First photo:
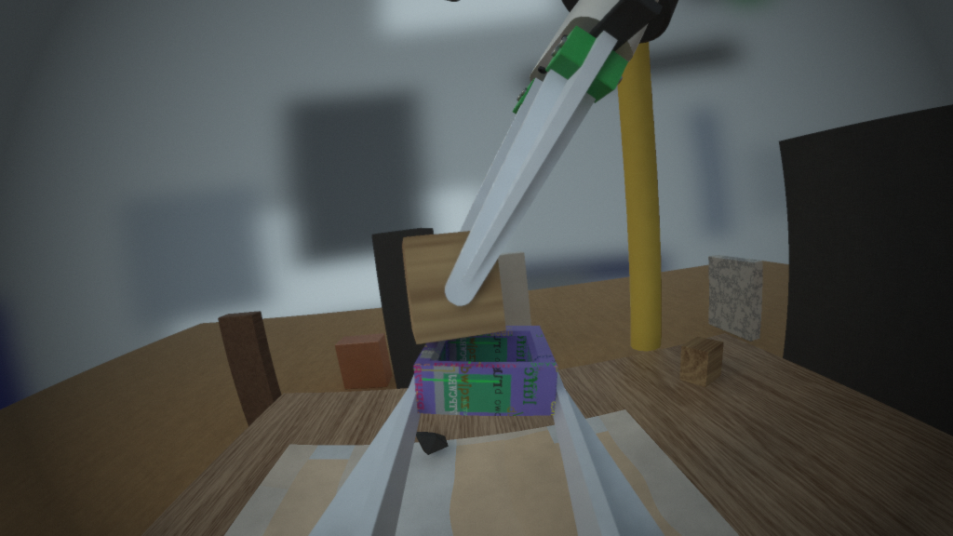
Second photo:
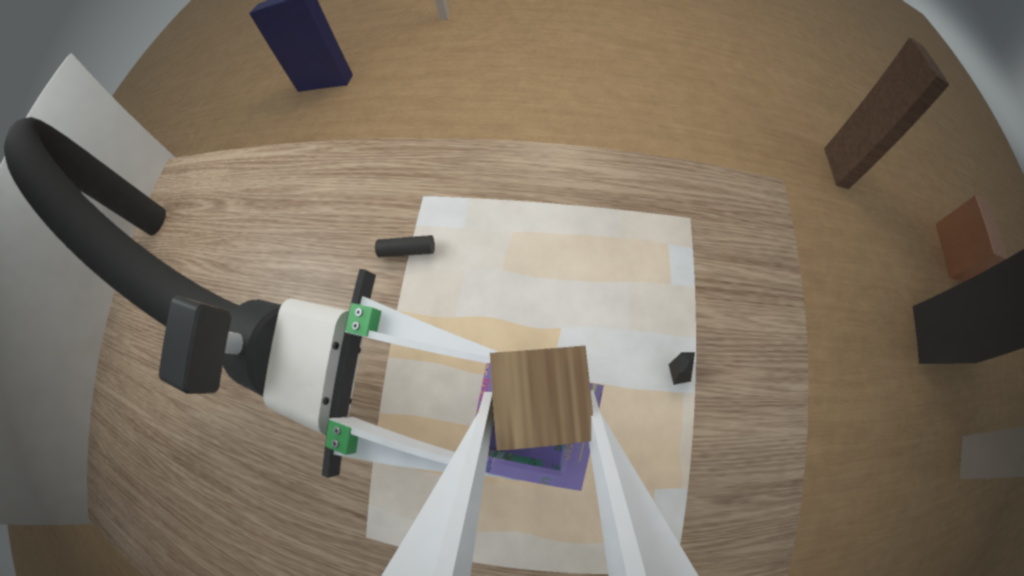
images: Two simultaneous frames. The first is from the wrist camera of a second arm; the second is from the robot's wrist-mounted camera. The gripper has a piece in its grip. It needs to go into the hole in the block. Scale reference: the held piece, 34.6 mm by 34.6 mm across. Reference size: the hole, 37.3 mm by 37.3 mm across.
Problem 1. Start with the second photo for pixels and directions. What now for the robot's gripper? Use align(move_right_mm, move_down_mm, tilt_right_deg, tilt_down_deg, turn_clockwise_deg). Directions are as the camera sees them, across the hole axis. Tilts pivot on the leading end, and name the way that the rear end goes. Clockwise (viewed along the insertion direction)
align(-2.0, 13.1, -7, 6, 16)
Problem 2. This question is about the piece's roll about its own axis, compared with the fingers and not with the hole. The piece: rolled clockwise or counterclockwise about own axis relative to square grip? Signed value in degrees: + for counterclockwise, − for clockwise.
+5
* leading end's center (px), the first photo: [454, 330]
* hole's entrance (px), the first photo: [486, 344]
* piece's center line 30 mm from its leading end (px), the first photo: [446, 259]
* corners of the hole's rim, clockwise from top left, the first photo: [448, 331], [526, 332], [534, 360], [435, 358]
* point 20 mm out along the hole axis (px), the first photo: [486, 298]
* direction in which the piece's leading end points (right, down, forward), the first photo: [0.11, 0.99, 0.00]
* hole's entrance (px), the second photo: [529, 427]
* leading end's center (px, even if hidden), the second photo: [533, 400]
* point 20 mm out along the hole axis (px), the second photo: [527, 433]
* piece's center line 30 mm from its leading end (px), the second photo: [539, 398]
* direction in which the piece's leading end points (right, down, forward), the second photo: [-0.05, 0.32, 0.95]
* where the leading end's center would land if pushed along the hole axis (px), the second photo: [533, 399]
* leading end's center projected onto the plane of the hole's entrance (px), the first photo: [455, 344]
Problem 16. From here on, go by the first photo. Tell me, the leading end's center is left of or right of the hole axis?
left
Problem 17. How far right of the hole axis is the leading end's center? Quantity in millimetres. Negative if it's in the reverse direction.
-13.2
